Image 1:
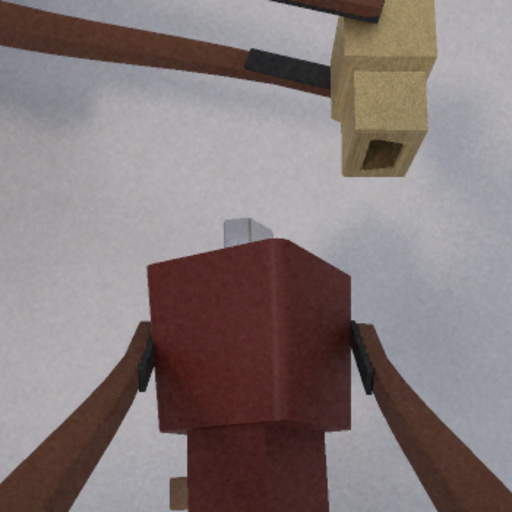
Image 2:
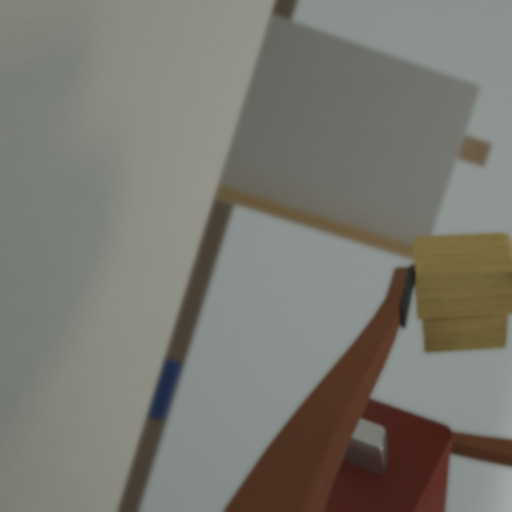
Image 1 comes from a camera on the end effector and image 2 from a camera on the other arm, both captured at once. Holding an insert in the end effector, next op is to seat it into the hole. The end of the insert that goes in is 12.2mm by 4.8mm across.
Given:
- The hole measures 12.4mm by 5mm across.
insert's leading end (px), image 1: (250, 226)
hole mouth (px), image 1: (382, 156)
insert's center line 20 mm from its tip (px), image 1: (255, 334)
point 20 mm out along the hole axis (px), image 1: (386, 281)
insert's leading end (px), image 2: (359, 428)
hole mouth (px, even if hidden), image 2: (462, 335)
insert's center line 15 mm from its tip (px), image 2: (366, 473)
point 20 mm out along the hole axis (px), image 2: (460, 398)
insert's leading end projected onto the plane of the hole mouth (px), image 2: (358, 413)
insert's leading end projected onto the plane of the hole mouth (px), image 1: (251, 204)

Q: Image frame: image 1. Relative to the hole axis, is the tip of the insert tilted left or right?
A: left

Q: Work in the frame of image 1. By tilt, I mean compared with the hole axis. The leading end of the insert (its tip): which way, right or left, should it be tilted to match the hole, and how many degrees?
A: Right, 3°

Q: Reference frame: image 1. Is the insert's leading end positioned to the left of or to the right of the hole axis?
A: left

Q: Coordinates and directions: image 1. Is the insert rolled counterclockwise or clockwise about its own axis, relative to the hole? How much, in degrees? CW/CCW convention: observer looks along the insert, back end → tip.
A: 29° counterclockwise

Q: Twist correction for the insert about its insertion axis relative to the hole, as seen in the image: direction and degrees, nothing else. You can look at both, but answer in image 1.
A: clockwise 29°

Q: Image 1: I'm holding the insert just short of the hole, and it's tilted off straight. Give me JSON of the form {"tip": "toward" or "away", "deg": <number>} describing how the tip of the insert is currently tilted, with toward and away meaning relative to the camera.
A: {"tip": "away", "deg": 2}

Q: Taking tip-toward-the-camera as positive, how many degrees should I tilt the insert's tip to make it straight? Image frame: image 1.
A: 2 degrees

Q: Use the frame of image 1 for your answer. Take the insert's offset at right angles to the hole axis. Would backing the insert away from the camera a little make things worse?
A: Yes

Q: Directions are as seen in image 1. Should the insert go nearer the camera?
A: Yes

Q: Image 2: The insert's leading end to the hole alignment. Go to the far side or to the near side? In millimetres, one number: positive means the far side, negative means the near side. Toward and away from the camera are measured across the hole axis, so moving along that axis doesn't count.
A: 21

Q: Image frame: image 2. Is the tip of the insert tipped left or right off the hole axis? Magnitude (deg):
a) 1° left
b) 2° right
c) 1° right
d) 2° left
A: d

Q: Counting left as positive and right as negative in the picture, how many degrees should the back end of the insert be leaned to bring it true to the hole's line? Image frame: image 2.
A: 2°
